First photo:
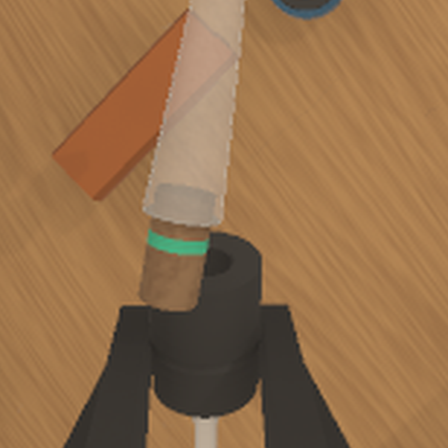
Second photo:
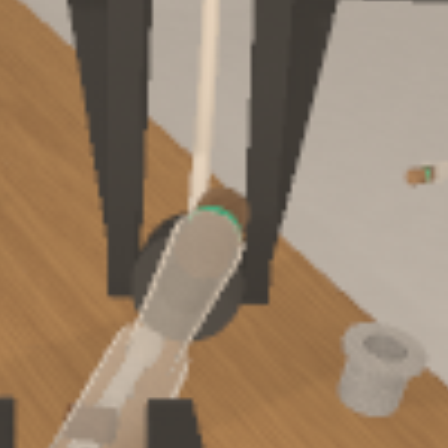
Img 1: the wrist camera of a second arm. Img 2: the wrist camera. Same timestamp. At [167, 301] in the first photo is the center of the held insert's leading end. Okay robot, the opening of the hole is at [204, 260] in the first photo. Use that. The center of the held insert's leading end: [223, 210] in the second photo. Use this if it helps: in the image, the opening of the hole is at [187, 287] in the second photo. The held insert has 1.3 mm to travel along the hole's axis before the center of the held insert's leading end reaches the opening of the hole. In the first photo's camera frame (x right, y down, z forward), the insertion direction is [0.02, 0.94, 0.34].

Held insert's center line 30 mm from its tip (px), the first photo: [208, 62]
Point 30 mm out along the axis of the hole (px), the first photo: [201, 51]
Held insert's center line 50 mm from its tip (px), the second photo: [129, 396]
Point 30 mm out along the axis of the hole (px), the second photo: [179, 332]
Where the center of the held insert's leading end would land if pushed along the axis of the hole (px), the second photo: [223, 209]
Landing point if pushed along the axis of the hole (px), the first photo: [167, 309]

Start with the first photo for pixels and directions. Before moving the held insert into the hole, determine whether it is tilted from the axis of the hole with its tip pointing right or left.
Left

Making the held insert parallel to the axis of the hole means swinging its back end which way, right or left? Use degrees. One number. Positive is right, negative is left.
-11

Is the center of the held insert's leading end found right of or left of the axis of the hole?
Left

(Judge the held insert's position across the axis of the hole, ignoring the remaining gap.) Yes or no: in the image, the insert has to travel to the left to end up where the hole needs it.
No

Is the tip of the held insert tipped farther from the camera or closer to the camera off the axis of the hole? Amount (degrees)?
Closer, 17°

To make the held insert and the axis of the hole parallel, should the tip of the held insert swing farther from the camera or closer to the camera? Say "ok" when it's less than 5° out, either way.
Farther

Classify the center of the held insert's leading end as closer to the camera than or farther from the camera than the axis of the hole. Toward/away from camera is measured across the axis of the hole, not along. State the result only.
Closer
